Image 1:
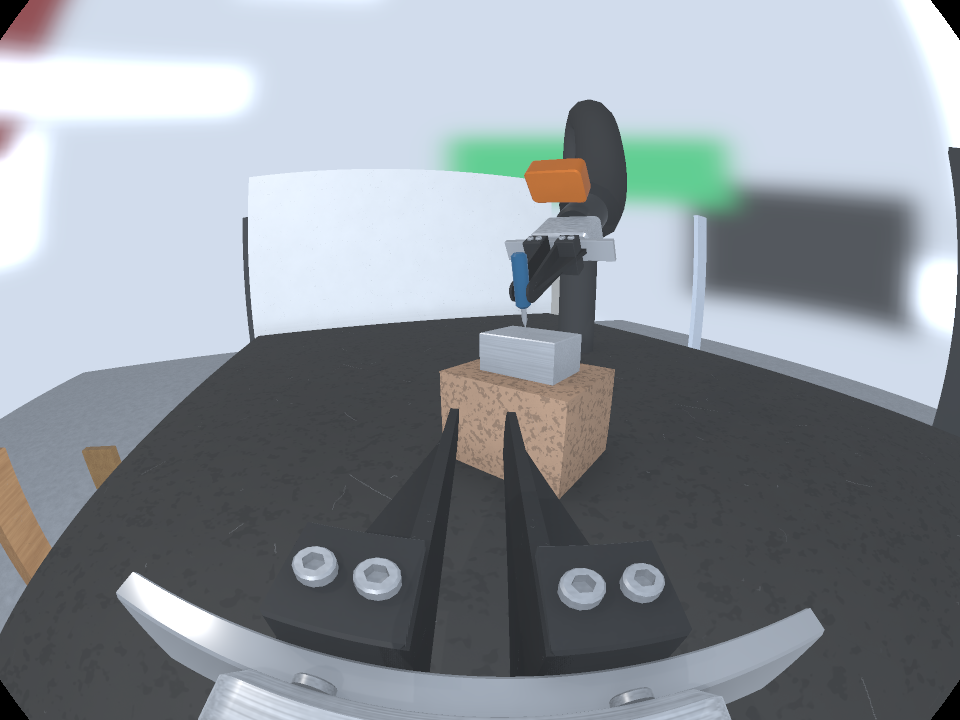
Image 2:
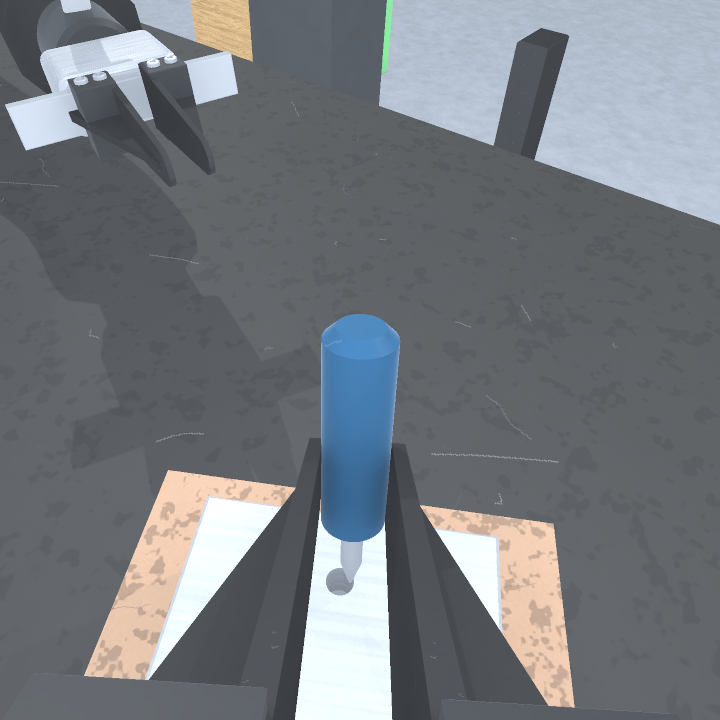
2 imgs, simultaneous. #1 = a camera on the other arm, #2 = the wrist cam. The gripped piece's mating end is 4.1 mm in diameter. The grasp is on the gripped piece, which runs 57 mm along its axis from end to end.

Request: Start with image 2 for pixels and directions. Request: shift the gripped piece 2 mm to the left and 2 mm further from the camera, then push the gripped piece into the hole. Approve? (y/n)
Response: No. Swing the gripped piece's top 13.8° nearer to the camera, pivoting on its leading end. Then make that move, and slide it straight in.
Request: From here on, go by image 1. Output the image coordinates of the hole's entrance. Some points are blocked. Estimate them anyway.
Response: (526, 334)
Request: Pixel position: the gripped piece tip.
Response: (525, 327)
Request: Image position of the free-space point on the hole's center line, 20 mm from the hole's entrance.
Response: (526, 308)
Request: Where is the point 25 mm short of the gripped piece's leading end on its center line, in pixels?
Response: (522, 296)
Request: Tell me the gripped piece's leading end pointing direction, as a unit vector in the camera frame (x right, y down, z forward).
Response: [0.13, 0.89, 0.44]
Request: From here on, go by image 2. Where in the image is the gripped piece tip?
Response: (350, 581)
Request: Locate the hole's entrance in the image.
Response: (339, 581)
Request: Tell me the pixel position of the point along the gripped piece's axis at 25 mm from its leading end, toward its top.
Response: (354, 489)
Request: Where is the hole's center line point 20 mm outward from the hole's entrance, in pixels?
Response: (343, 534)
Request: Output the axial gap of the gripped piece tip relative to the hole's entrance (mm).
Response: 5 mm
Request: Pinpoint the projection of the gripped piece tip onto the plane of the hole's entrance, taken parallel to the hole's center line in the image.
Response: (349, 592)
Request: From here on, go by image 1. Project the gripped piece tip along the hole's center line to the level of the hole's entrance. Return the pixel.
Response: (525, 333)
